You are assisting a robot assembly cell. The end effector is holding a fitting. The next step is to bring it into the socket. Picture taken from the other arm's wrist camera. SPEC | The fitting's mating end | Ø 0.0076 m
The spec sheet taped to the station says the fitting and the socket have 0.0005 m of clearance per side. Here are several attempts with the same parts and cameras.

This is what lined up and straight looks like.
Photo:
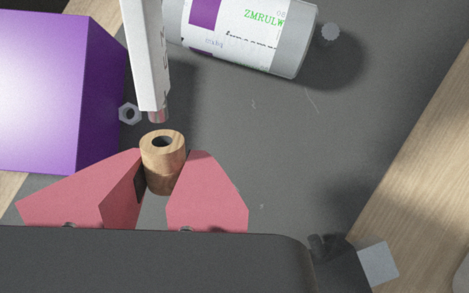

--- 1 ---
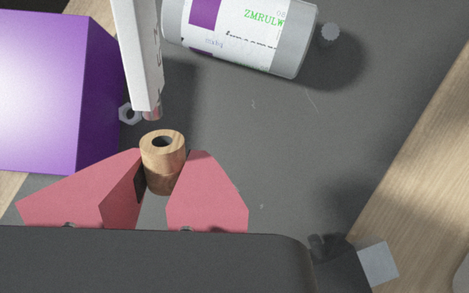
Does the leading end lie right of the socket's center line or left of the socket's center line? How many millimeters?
2.1 mm left
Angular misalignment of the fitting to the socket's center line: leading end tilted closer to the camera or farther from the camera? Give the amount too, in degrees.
5° farther
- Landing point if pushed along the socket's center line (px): [156, 141]
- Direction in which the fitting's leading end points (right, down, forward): [-0.05, 0.76, 0.65]

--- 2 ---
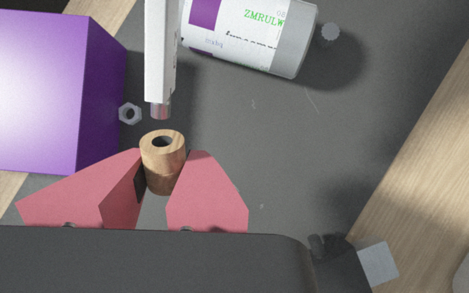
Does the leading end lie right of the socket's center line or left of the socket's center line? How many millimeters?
0.7 mm right
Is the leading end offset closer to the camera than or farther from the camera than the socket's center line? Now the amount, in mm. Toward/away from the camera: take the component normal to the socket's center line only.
1.5 mm farther
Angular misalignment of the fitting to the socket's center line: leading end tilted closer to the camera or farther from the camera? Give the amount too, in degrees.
8° closer
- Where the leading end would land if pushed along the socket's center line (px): [163, 138]
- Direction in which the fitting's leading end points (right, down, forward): [-0.13, 0.89, 0.43]

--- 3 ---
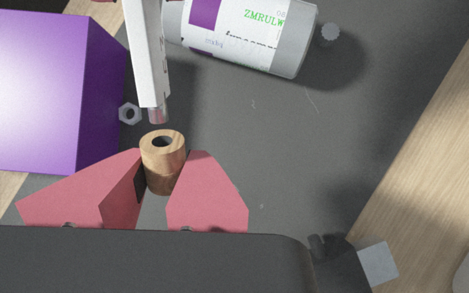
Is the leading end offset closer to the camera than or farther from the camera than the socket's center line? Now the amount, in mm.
3.5 mm farther
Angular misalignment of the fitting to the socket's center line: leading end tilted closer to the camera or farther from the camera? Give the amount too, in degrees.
12° closer
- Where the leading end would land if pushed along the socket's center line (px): [161, 136]
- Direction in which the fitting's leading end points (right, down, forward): [0.03, 0.91, 0.41]

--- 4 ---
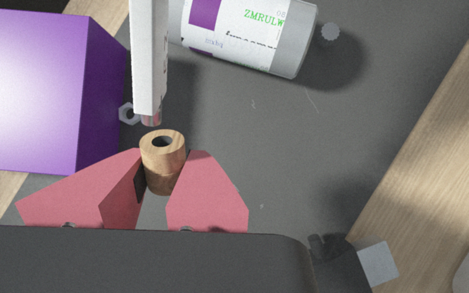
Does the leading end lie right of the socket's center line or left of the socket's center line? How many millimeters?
2.9 mm left
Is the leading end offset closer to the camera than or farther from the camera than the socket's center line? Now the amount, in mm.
2.0 mm closer
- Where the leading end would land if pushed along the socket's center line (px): [155, 144]
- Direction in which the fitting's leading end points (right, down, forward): [-0.16, 0.80, 0.58]

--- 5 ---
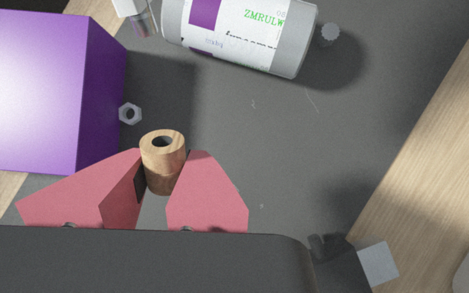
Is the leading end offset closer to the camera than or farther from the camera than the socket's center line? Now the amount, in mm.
6.2 mm farther
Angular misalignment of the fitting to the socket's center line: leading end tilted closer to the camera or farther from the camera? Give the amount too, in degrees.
0°
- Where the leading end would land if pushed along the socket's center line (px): [161, 133]
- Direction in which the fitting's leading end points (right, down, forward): [0.18, 0.76, 0.63]

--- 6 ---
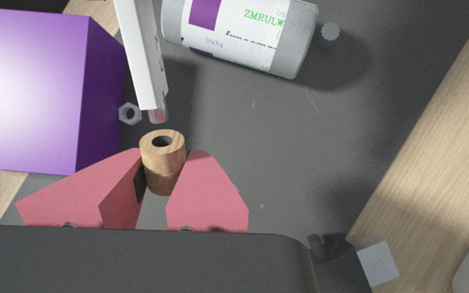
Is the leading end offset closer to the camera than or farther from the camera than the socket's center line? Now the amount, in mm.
4.3 mm farther
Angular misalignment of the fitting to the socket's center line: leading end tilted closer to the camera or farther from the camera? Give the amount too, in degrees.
7° closer
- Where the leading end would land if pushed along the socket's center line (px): [161, 135]
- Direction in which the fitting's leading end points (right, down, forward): [0.07, 0.86, 0.50]

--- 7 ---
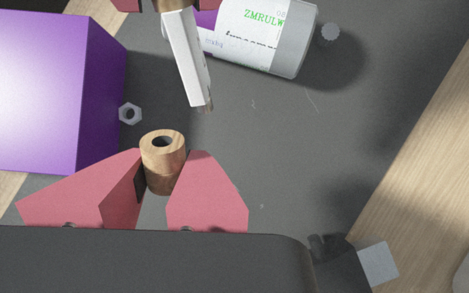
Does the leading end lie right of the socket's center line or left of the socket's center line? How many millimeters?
20.0 mm right
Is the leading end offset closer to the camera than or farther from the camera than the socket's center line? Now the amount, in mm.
16.9 mm farther
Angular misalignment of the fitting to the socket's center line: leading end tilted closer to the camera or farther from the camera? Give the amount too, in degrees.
3° farther
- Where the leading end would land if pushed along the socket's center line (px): [206, 117]
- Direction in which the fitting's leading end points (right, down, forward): [0.17, 0.74, 0.65]
